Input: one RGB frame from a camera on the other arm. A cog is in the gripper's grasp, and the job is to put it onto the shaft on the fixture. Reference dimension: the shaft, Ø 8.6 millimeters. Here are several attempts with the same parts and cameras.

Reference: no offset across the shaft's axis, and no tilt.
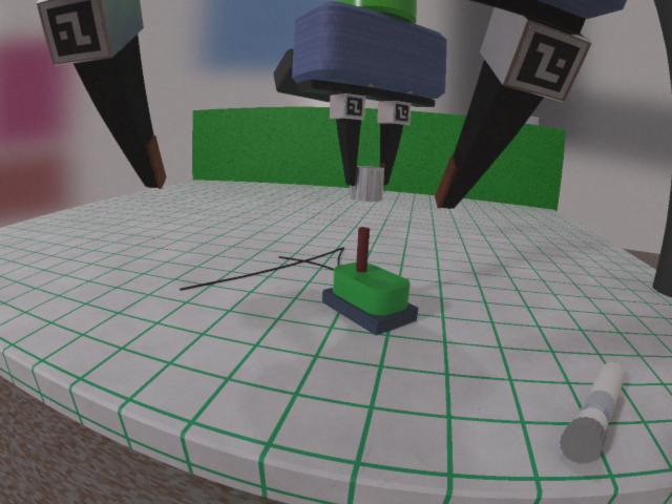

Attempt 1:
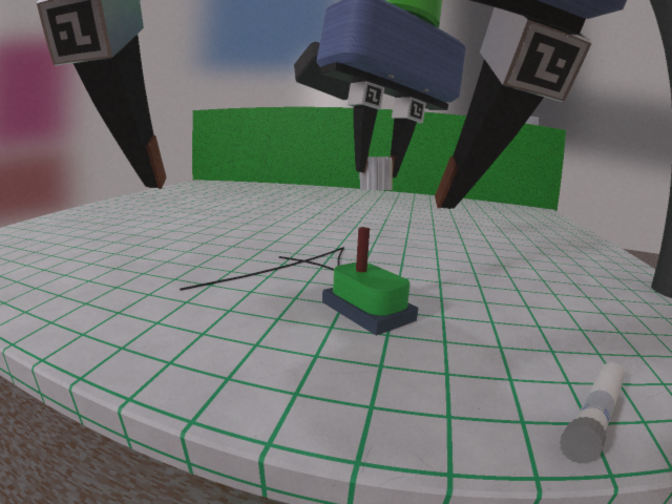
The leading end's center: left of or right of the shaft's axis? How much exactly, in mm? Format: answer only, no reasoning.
Right, 7.0 mm

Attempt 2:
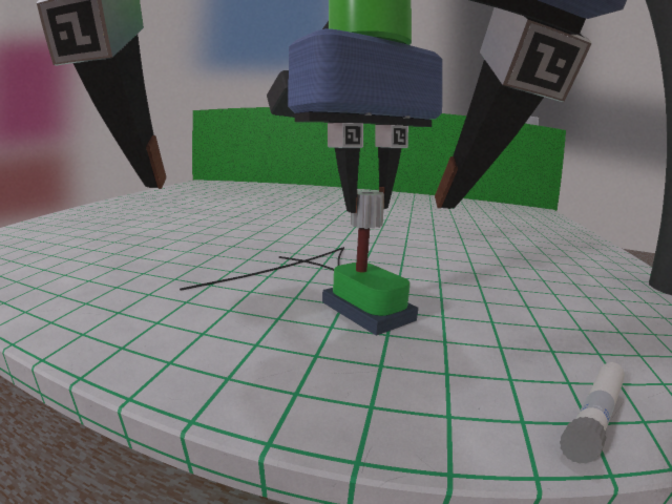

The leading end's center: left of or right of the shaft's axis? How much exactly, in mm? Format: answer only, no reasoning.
Right, 1.8 mm

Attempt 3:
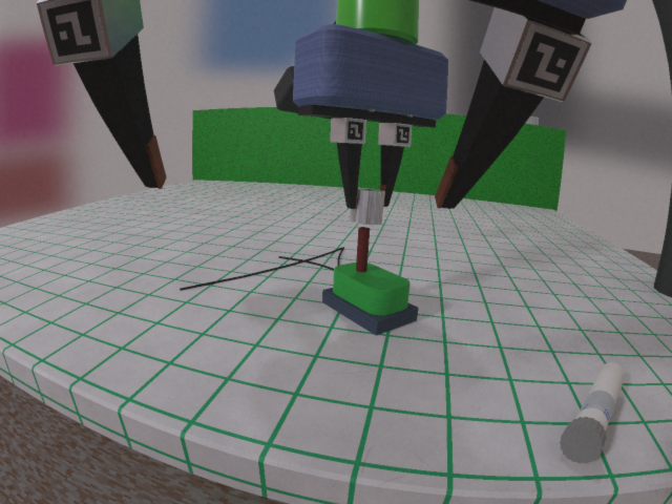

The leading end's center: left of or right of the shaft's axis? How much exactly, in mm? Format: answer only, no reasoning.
Right, 0.8 mm
